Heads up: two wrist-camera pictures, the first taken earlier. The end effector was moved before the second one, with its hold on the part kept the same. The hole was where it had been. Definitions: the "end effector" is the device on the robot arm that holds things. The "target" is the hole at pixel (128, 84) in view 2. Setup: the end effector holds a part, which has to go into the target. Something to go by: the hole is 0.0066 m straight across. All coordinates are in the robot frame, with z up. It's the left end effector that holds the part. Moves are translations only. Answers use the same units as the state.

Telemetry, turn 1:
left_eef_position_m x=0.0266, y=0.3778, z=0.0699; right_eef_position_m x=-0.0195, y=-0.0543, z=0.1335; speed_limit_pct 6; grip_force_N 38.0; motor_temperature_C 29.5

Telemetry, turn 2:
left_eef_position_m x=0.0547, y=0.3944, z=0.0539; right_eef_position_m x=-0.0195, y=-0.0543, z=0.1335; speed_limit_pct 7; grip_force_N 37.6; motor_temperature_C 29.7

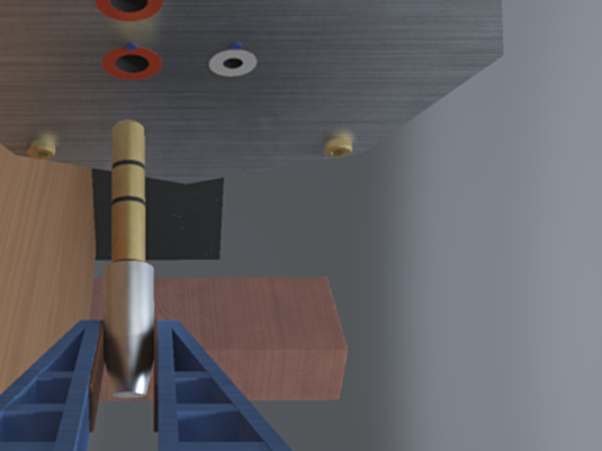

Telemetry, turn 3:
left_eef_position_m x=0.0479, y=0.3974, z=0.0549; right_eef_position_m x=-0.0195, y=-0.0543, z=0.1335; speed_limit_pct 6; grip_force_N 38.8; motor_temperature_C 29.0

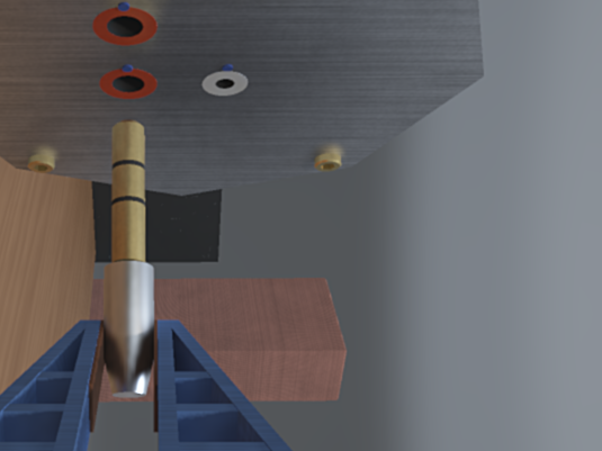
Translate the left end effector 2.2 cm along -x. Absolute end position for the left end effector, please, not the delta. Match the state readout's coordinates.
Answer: x=0.0259, y=0.3974, z=0.0549
